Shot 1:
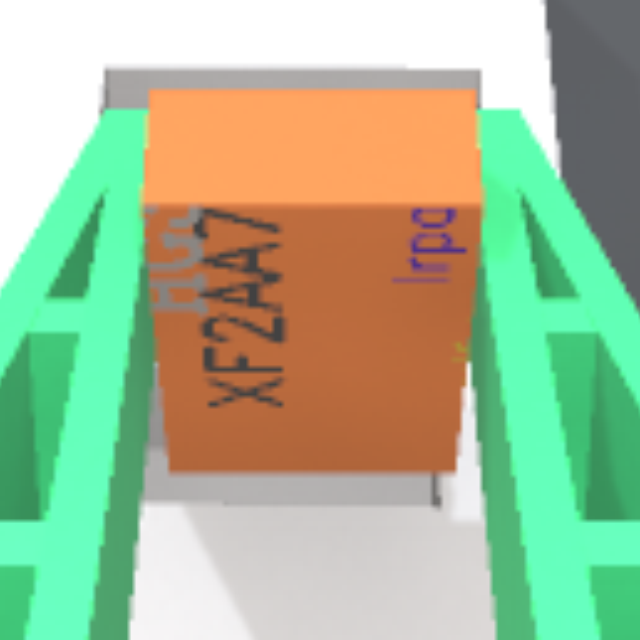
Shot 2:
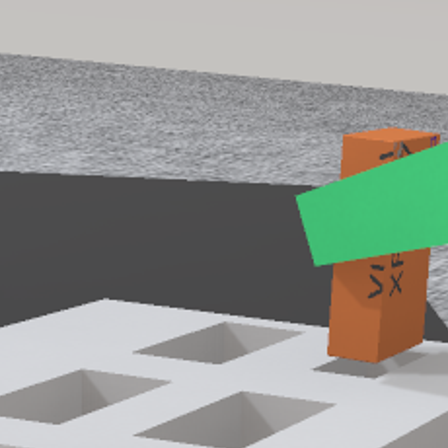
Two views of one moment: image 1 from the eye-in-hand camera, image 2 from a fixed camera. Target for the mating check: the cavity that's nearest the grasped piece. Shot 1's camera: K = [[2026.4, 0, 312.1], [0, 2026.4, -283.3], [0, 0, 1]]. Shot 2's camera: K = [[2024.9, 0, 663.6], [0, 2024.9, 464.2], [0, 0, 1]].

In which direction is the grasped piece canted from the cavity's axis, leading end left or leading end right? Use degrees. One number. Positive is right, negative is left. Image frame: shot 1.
-0.4
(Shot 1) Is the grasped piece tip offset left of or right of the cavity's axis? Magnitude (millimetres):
Right, 2 mm
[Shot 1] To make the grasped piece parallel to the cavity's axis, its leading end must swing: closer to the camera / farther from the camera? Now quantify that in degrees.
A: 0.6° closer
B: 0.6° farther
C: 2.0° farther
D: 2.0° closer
D
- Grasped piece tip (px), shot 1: (312, 420)
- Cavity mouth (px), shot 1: (281, 434)
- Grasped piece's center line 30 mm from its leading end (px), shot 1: (312, 151)
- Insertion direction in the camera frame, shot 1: [0.01, 0.75, 0.66]
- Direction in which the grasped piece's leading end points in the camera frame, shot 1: [0.00, 0.72, 0.69]
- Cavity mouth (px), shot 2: (371, 361)
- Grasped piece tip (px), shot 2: (376, 349)
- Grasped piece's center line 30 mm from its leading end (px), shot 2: (392, 138)
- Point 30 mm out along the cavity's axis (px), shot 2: (380, 149)
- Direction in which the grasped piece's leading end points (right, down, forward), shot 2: [-0.11, 0.96, 0.24]
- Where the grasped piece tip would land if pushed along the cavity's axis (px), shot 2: (375, 359)
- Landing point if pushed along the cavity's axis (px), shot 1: (312, 432)
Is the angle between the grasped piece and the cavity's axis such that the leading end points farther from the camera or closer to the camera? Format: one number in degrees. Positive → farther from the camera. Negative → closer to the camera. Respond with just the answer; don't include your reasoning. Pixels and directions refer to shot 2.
0.3
